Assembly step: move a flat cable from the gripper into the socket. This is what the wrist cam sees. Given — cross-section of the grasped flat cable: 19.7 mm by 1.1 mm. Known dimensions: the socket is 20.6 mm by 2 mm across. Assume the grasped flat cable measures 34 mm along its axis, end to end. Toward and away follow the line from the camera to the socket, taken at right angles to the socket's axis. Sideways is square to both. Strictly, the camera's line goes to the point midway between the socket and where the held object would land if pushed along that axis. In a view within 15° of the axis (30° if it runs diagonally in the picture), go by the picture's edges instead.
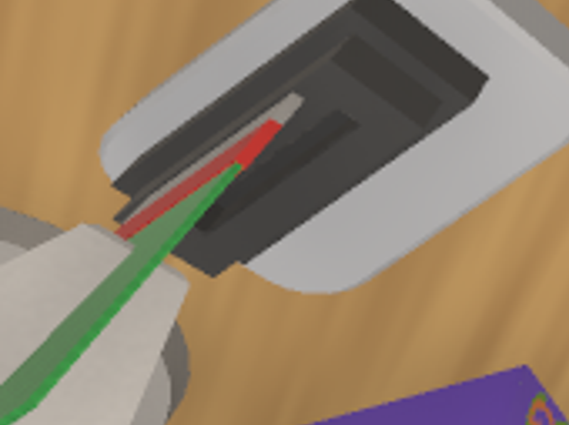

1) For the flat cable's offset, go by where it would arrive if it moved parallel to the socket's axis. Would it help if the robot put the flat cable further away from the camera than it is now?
Yes
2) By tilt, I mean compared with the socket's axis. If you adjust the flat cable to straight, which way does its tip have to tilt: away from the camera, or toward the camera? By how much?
Away from the camera, 2.0 degrees
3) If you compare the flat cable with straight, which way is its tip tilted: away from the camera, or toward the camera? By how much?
Toward the camera, 2.0 degrees
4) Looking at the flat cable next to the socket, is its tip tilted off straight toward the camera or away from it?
Its tip is tilted off toward the camera.
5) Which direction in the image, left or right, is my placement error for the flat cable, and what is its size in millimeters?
Left, 4 mm
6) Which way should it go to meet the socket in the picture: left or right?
Right
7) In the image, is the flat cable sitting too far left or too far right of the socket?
Left
